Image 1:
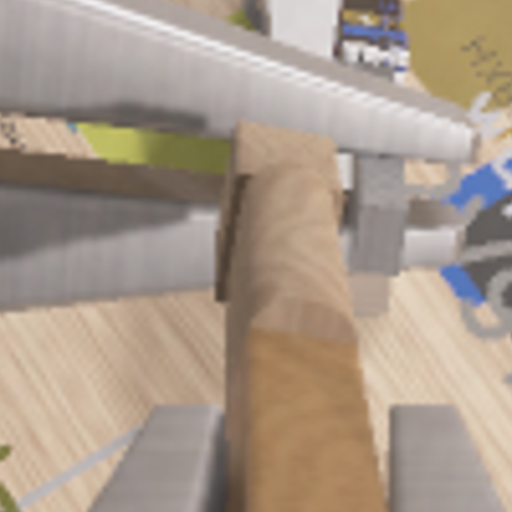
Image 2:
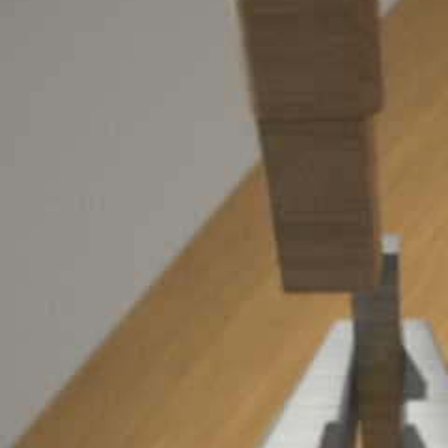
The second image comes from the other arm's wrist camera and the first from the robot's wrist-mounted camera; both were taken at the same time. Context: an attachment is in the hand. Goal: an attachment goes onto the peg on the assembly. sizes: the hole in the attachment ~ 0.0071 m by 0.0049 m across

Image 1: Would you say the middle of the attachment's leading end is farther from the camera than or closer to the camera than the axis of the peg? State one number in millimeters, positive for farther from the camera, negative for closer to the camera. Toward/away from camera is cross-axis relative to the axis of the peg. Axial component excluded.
-5.4
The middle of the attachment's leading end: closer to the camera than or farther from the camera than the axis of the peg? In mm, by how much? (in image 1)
closer, 5.4 mm
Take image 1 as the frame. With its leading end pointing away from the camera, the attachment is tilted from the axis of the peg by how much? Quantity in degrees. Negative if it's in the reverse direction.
1
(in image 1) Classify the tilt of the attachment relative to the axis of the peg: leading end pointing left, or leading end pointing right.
left
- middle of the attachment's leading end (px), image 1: [274, 187]
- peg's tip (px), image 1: [379, 240]
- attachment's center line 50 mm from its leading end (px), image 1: [287, 363]
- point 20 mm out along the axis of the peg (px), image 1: [384, 307]
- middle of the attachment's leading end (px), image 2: [334, 275]
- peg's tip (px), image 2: [373, 244]
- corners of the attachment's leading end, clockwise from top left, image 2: [294, 257], [383, 256], [377, 294], [280, 294]
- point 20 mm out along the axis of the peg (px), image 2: [366, 97]
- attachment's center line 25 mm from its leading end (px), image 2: [311, 64]
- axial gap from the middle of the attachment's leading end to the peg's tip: 1.8 mm
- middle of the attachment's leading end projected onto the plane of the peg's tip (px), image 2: [335, 287]
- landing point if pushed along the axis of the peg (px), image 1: [275, 182]
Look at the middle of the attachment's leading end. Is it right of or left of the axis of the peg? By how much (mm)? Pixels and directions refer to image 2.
left, 5.3 mm
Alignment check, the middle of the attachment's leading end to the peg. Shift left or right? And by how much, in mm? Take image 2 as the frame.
right, 5.3 mm
